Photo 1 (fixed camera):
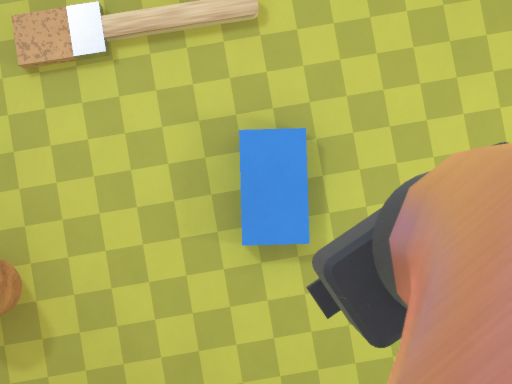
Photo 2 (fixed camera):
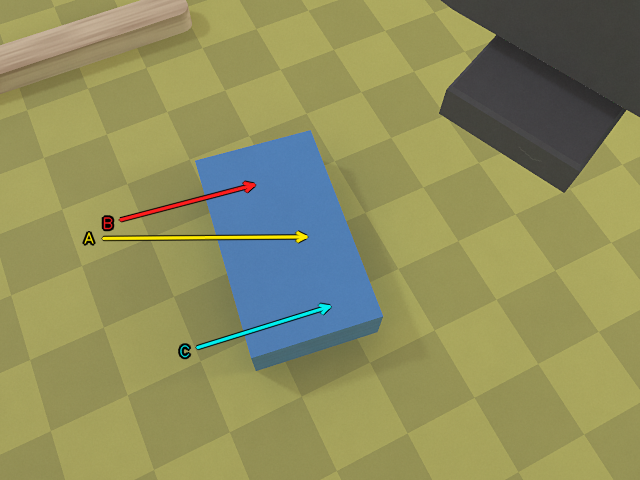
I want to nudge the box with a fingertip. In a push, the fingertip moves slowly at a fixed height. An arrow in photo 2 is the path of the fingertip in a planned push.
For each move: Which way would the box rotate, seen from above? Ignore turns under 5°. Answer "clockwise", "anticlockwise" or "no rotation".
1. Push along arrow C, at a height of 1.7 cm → anticlockwise
